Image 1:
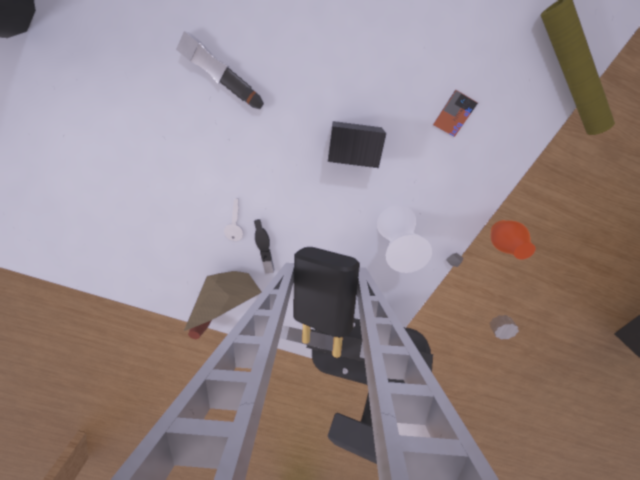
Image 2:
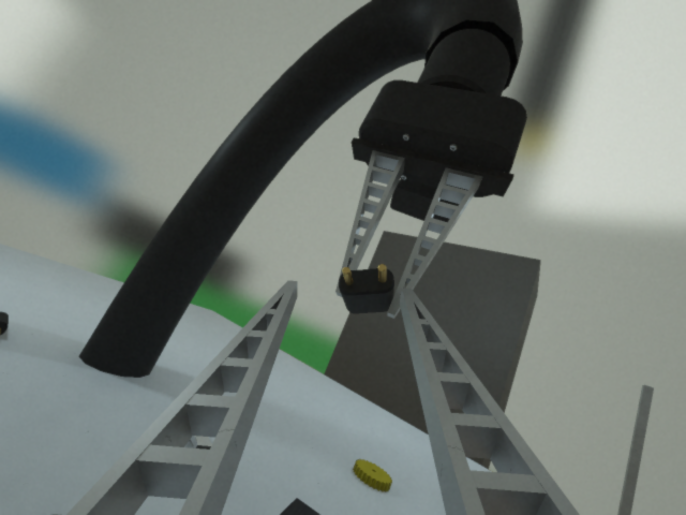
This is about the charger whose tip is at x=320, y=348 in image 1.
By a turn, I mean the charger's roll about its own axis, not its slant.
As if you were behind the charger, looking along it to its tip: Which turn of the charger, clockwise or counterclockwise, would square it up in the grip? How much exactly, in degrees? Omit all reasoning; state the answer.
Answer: 27 deg counterclockwise
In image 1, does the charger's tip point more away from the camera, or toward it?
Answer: away
